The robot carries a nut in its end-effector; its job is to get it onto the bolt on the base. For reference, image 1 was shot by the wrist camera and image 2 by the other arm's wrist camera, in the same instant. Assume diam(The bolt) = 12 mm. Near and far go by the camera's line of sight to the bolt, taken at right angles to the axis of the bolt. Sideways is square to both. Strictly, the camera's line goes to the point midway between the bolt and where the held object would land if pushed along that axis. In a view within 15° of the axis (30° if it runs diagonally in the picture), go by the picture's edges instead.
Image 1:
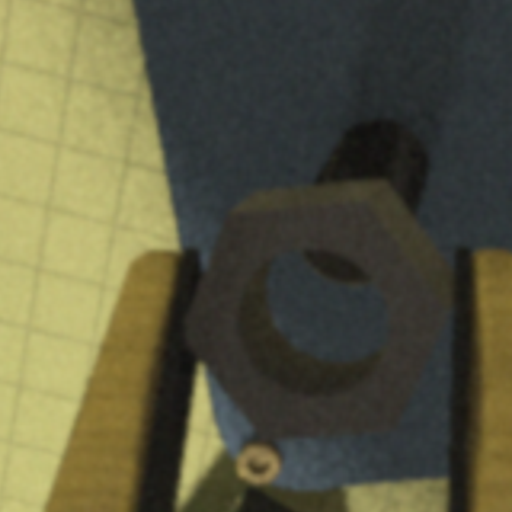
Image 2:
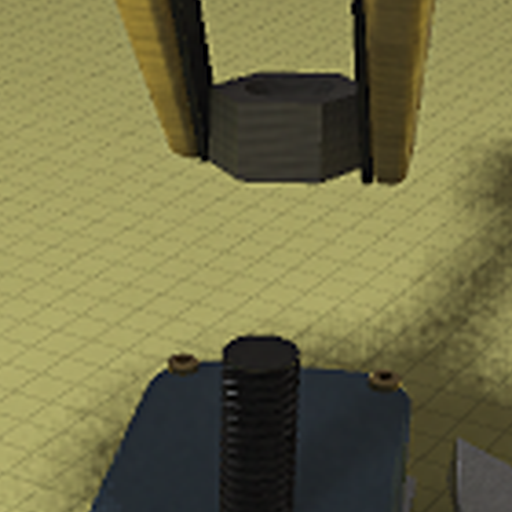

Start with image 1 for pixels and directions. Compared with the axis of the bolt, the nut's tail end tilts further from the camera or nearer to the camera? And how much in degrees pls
Nearer, 4.2°
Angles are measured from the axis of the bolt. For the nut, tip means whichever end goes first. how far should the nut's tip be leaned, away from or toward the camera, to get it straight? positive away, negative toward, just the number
-4.2°
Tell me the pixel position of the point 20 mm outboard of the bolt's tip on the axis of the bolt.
(321,300)
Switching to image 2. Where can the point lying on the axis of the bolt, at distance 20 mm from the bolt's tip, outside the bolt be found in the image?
(264,217)
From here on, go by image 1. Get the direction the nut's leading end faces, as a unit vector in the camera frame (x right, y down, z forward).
[0.08, -0.26, 0.96]
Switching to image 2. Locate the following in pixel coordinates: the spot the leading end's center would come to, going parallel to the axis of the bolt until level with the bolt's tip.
(282,343)
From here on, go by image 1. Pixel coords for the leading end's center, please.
(336,293)
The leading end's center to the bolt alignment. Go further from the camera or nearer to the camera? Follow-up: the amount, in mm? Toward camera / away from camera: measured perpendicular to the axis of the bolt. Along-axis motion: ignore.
Further, 3.7 mm
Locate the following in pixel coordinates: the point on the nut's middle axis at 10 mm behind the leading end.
(313,323)
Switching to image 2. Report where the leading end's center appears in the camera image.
(288,165)
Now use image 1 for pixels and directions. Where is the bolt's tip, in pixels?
(350,234)
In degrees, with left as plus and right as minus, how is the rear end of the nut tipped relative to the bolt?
+4.6°
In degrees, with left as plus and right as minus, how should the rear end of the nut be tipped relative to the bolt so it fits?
-4.6°
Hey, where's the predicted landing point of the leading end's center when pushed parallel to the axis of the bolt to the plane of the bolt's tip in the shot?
(372,207)
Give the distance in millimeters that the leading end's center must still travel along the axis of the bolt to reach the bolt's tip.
26.4 mm
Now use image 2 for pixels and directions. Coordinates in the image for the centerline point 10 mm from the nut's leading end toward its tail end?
(289,88)
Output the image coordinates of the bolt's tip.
(260,350)
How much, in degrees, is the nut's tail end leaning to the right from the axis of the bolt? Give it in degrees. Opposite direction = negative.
-1.0
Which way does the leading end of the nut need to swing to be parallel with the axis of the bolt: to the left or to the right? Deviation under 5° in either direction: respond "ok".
ok
